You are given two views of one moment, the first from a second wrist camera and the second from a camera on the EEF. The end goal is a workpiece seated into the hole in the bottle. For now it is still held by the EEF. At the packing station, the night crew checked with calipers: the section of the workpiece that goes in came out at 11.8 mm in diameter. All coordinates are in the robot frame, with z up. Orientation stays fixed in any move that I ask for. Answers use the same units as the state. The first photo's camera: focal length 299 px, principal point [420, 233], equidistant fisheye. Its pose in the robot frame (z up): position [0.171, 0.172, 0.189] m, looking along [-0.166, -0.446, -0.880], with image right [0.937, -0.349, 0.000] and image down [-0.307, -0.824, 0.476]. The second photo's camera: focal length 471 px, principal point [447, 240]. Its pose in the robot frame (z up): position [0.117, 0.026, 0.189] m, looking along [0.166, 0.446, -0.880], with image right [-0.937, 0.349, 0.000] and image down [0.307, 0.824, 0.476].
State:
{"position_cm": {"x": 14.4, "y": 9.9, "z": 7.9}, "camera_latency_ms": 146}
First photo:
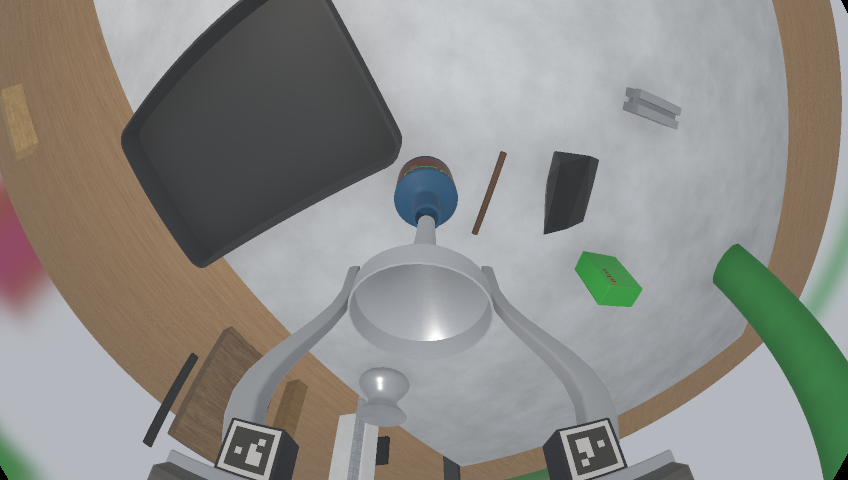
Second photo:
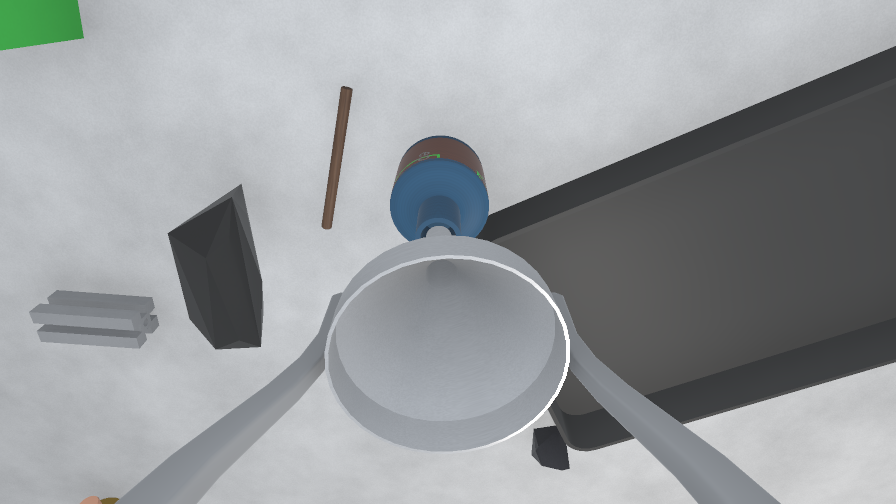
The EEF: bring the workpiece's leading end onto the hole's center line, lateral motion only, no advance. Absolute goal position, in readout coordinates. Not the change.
{"x": 14.5, "y": 10.1, "z": 7.9}
